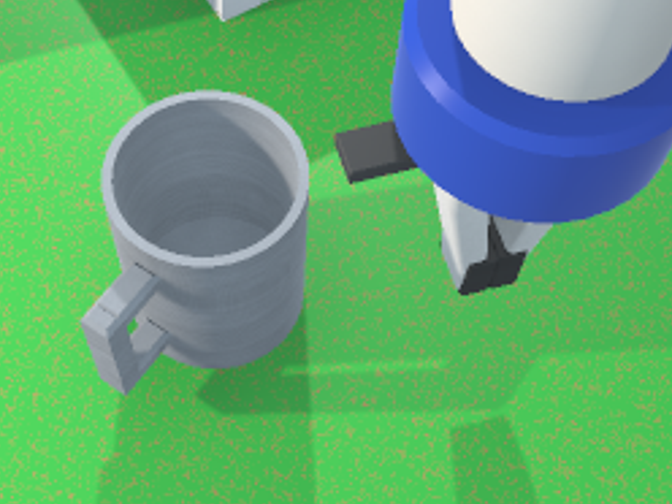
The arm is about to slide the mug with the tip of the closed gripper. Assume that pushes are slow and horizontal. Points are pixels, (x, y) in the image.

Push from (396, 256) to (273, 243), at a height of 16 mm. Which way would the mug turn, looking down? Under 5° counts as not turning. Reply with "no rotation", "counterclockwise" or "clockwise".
counterclockwise
